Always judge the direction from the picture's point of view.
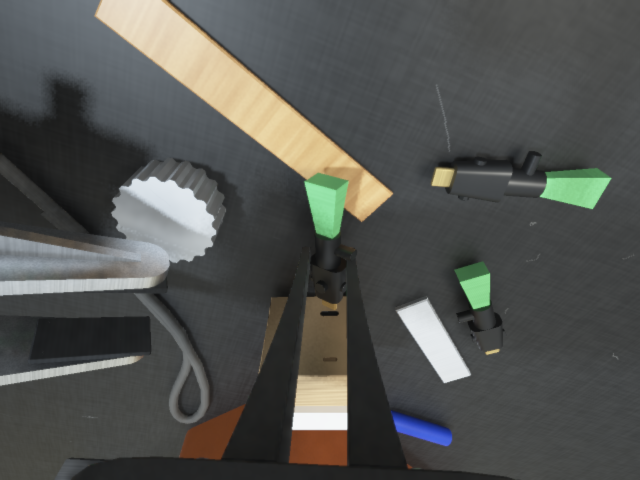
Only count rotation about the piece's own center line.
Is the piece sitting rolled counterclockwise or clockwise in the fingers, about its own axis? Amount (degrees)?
Clockwise, 31 deg
